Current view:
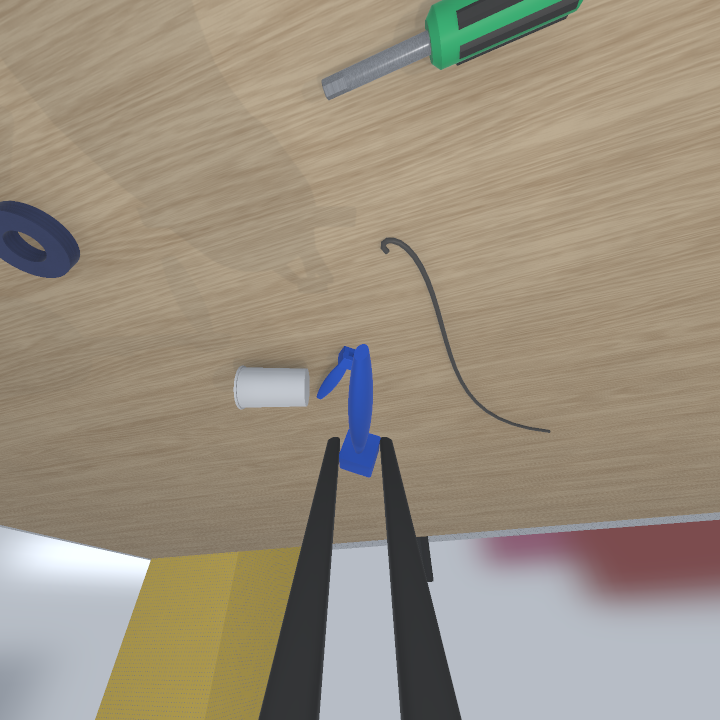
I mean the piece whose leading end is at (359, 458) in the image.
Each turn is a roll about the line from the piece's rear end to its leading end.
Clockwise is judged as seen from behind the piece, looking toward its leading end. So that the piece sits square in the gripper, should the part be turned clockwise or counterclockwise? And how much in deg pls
Counterclockwise, 18°
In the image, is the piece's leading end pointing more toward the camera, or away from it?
Away
